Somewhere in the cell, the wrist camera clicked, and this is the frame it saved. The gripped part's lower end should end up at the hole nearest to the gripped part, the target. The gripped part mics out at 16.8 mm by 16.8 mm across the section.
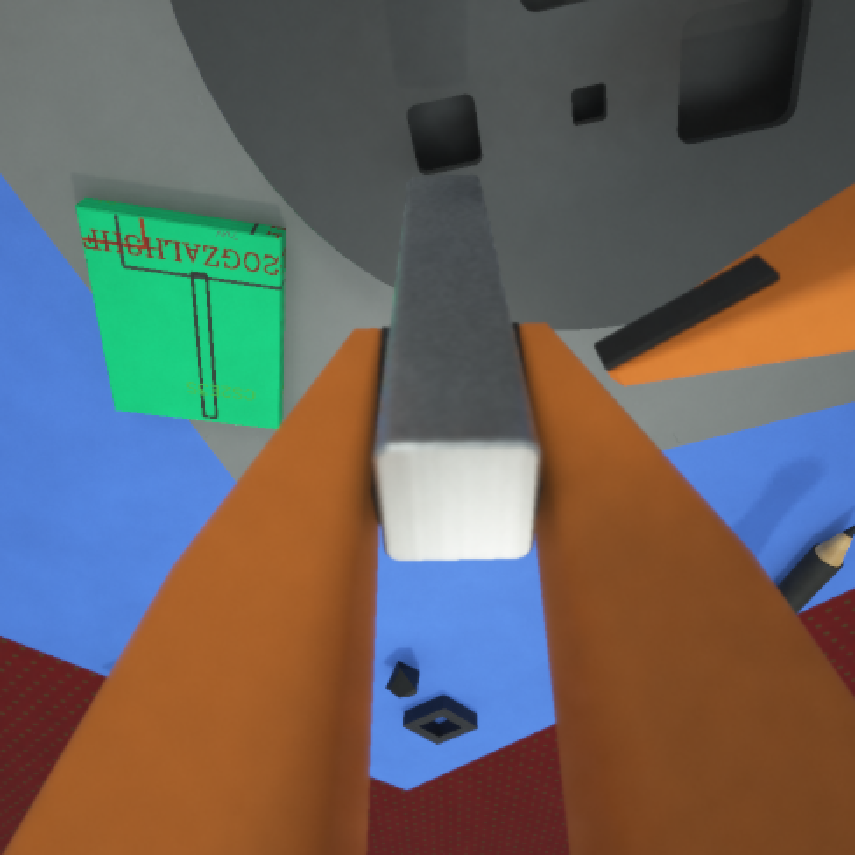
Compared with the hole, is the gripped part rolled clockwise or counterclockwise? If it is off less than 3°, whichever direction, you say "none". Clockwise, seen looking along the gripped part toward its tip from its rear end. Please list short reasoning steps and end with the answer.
Across its tip, its midline runs from (411, 213) to (478, 211)
Matched to the hole, that would run from (411, 219) to (477, 205)
So it's rolled about 9° clockwise
So: clockwise

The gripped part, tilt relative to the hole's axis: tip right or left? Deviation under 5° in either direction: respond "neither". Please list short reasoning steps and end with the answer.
Tip at (444, 212)
50 mm back along its center line: (448, 303)
If it were straight, that would be at (451, 316)
The difference has a component of 1.8 px left
At about 5.82 px/mm, that's 1.8 / 5.82 = 0.3 mm
Its rear end leans asin(0.3 / 50) = 0° that way
So: neither

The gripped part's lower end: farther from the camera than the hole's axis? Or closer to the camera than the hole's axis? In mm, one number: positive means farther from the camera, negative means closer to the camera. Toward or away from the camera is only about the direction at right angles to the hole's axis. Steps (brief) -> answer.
Tip at (444, 212), hole at (445, 136)
Gap along the axis ≈ 28.9 mm
Pushed straight in, it lands at (442, 174)
Its miss has a component of 37.5 px farther from the camera
Scale that way ≈ 3.93 px/mm
Offset = 37.5 / 3.93 = 9.5 mm
So: 9.5

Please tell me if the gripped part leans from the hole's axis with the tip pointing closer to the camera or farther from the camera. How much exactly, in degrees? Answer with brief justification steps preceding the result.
If it were straight, the gripped part would be seen about 20° from end-on
It's seen about 17° from end-on
Its rear end leans 20 - 17 = 3° closer to the camera, so its tip points farther from the camera
So: 3° farther

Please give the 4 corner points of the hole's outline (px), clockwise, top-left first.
(405, 107), (473, 91), (483, 163), (419, 176)

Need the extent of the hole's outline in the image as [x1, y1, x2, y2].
[405, 91, 483, 176]

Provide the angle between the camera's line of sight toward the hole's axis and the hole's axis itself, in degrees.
14

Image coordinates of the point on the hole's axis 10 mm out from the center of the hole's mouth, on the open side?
(446, 146)

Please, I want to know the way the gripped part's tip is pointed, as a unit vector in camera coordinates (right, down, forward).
[0.00, -0.59, 0.81]
